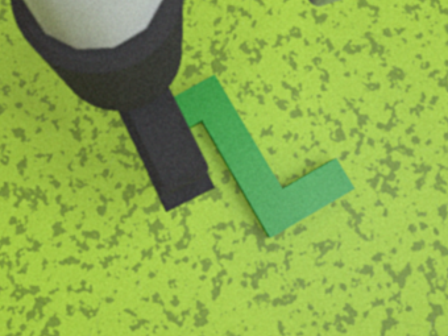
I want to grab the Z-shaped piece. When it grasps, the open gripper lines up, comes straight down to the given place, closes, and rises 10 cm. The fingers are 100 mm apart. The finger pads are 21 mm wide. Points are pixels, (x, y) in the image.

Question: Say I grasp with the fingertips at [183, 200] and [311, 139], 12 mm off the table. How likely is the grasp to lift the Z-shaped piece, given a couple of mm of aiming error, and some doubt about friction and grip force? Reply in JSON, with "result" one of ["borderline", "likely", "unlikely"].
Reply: {"result": "borderline"}
